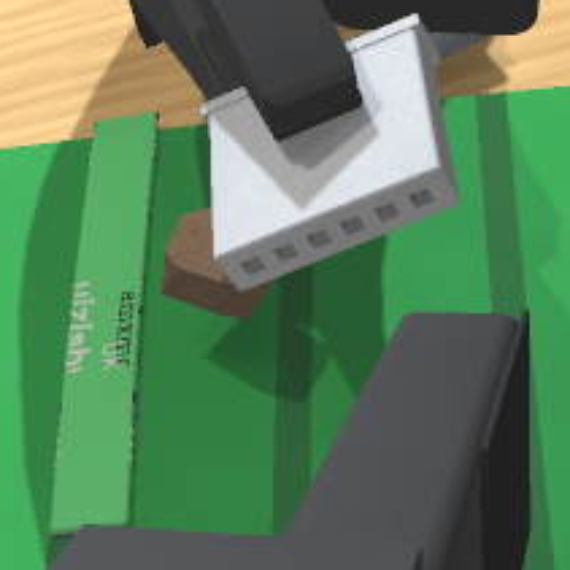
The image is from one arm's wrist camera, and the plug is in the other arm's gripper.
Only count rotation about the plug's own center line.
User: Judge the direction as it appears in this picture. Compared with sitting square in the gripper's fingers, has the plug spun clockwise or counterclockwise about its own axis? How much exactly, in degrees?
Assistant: Counterclockwise, 16 degrees
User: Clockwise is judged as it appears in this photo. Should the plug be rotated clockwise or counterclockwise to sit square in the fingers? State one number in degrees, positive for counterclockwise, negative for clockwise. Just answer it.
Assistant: -16
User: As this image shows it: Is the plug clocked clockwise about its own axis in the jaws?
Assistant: No
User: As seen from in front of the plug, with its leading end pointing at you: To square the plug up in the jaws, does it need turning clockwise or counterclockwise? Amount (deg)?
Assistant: Clockwise, 16 degrees
